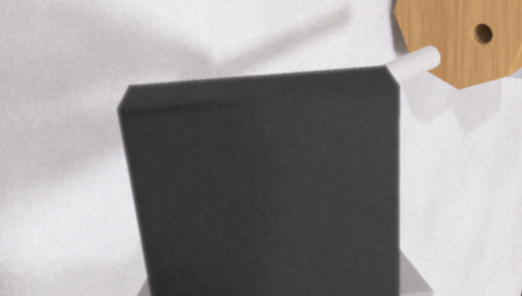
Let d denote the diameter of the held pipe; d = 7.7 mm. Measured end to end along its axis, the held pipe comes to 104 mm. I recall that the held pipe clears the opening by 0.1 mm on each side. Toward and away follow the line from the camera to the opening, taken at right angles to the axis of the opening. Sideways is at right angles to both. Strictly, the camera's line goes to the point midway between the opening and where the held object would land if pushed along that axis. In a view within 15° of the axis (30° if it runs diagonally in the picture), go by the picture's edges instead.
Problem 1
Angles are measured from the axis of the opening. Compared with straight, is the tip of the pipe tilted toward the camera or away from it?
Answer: The tip is tilted 8° toward the camera.
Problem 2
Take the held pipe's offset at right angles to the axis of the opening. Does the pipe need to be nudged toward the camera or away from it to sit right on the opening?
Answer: Toward it
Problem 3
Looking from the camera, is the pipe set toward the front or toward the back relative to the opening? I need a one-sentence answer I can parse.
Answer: It is set toward the back.
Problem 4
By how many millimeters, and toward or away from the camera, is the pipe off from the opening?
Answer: 2.5 mm away from the camera.
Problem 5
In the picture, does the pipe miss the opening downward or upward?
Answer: It misses upward in the picture.
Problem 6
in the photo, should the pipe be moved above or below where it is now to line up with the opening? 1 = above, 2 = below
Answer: 2
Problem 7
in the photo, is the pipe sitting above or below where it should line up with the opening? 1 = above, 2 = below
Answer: 1
